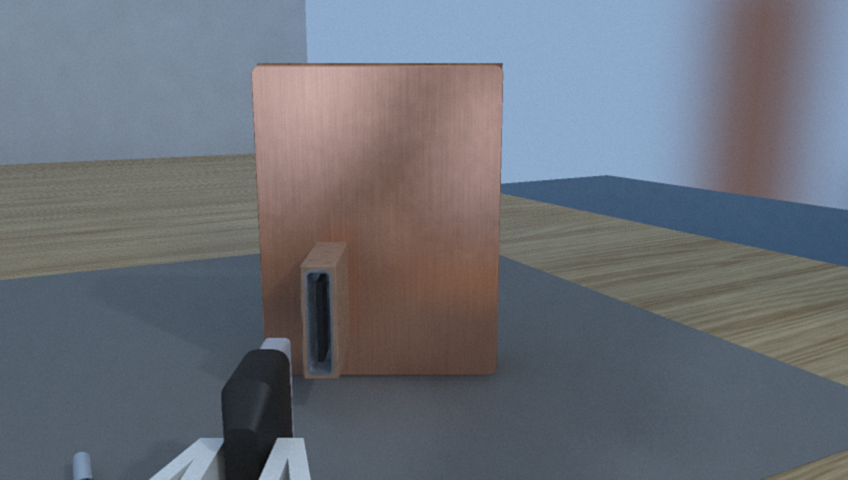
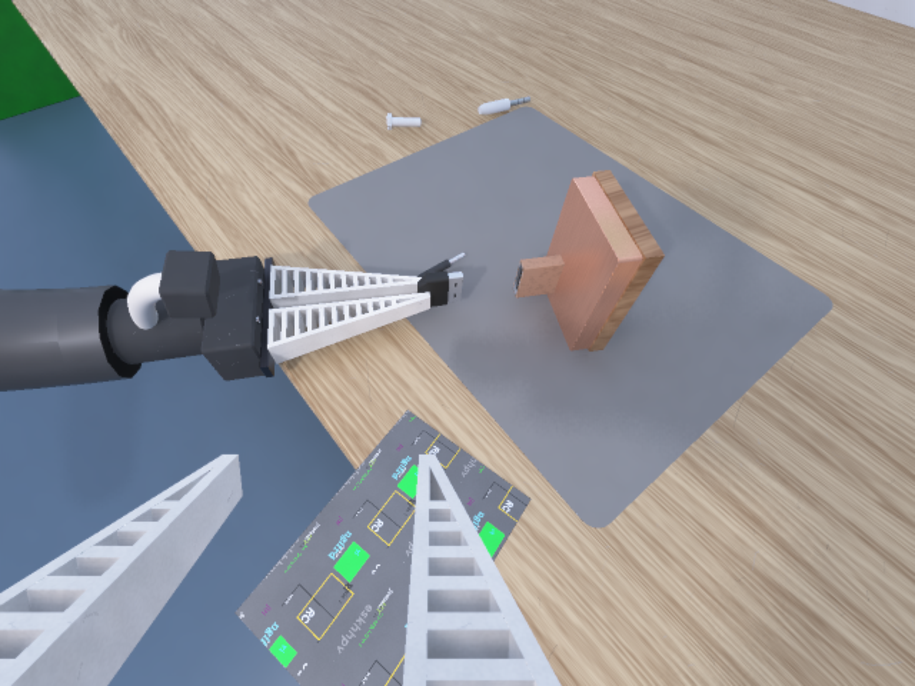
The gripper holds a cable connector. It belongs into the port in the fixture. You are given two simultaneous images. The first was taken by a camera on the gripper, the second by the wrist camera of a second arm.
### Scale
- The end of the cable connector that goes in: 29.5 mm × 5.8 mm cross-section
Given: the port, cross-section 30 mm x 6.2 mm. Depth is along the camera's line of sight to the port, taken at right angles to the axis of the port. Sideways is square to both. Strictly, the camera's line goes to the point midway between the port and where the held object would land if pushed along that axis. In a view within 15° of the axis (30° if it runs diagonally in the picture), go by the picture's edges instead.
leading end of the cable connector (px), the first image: (280, 400)
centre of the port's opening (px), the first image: (319, 323)
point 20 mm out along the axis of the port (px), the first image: (308, 349)
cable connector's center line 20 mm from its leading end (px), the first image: (259, 443)
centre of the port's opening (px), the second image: (518, 279)
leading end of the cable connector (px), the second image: (461, 286)
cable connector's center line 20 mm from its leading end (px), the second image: (435, 289)
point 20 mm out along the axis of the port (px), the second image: (492, 282)
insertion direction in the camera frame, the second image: [0.98, -0.14, 0.11]
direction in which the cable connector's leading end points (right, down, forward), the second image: [0.98, -0.14, 0.11]
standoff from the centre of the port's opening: 43.7 mm
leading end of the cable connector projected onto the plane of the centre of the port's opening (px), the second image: (516, 279)
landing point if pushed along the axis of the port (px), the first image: (310, 334)
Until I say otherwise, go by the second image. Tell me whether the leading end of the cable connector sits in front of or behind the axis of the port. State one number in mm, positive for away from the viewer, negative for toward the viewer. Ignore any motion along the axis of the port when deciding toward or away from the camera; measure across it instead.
+4.1
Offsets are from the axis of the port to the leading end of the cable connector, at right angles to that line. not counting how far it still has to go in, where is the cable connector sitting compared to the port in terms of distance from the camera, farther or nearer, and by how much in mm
farther, 4.1 mm
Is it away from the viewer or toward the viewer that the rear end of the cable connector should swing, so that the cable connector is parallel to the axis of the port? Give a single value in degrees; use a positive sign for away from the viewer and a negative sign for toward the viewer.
0
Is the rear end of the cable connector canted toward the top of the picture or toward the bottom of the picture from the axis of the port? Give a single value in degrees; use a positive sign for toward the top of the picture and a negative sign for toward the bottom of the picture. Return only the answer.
0
